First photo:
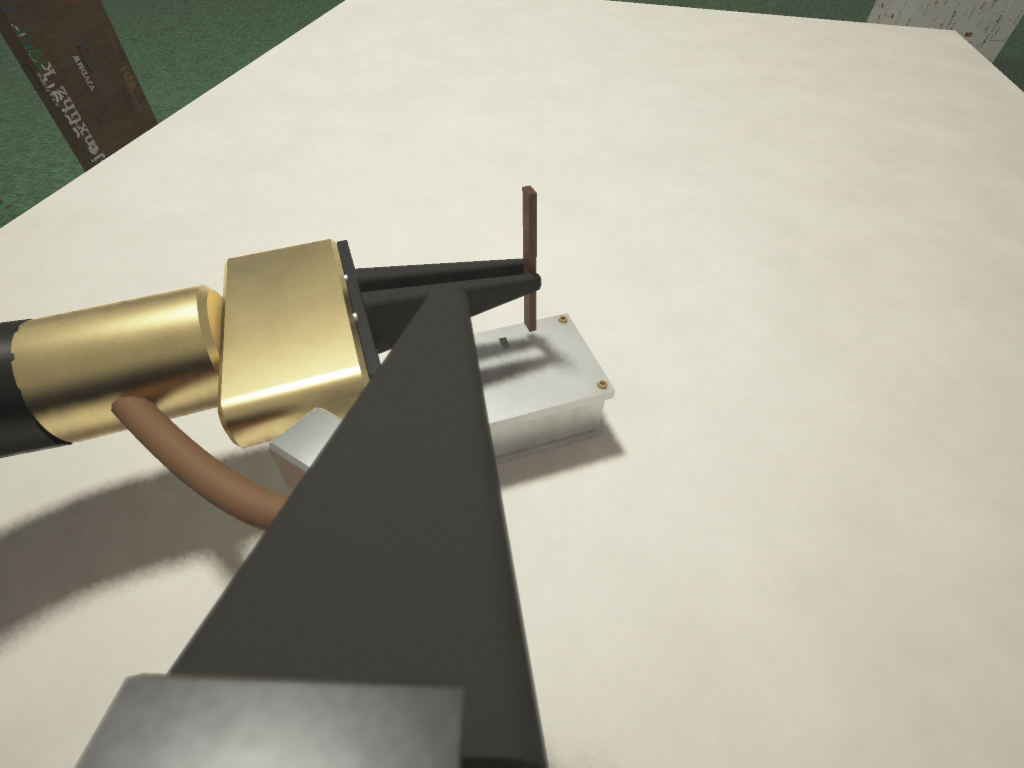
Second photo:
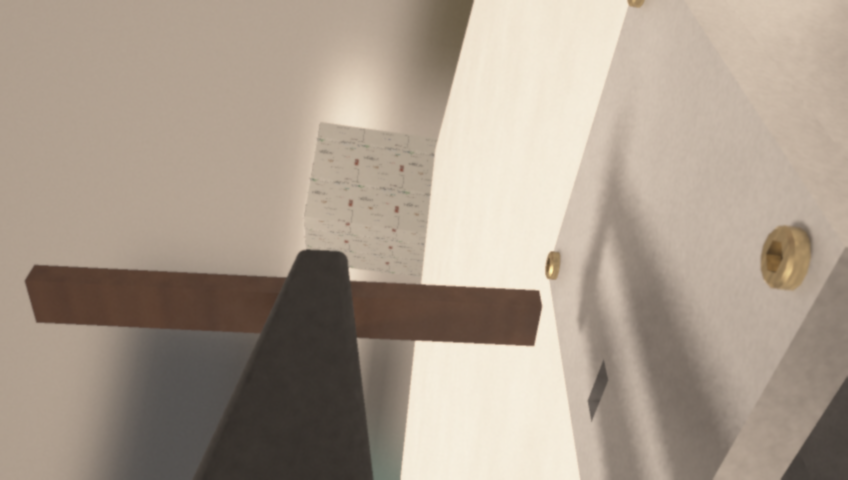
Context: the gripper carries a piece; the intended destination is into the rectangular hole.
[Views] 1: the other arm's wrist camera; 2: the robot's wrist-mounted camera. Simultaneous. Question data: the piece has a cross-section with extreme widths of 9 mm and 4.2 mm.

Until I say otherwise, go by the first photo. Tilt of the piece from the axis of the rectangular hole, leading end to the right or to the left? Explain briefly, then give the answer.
Leading end at (530, 326)
50 mm back along its center line: (529, 251)
If it were straight, that would be at (535, 254)
The difference has a component of 5.6 px to the left
At about 1.93 px/mm, that's 5.6 / 1.93 = 2.9 mm
Its rear end leans asin(2.9 / 50) = 3° that way, so its leading end points to the right
Answer: Right
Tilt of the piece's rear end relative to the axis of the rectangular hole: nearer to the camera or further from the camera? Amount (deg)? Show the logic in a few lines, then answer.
If it were straight, the piece would be seen about 48° from end-on
It's seen about 51° from end-on
Its rear end leans 51 - 48 = 3° further from the camera, so its leading end points nearer to the camera
Answer: Further, 3°
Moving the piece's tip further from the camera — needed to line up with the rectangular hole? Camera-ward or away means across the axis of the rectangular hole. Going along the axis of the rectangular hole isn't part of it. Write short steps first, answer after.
The first photo: leading end at (530, 326), rectangular hole at (504, 343)
The second photo: leading end at (537, 318), rectangular hole at (597, 390)
Let g be the gap along the axis, d the offset away from the first photo's camera, and s the offset to the right in the first photo
s ≈ 14.6 mm
In the first photo it looks 10.0 mm out along the axis: 0.71 g + 0.7 d - 0.02 s = 10.0
In the second photo it looks 10.9 mm out along the axis: 0.96 g + 0.27 d + 0.12 s = 10.9
Solving: g = 7.5 mm, d = 7.0 mm
Answer: No
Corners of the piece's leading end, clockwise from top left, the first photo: (524, 323), (530, 321), (536, 330), (529, 332)
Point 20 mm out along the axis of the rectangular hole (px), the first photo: (505, 317)
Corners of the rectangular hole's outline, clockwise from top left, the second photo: (603, 358), (608, 380), (591, 422), (587, 400)
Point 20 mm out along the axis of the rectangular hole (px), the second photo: (467, 374)
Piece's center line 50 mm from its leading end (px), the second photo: (237, 303)
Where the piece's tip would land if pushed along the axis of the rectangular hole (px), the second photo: (582, 324)
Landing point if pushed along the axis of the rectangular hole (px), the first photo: (529, 336)
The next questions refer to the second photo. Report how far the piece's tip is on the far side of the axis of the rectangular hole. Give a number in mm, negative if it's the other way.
12.5
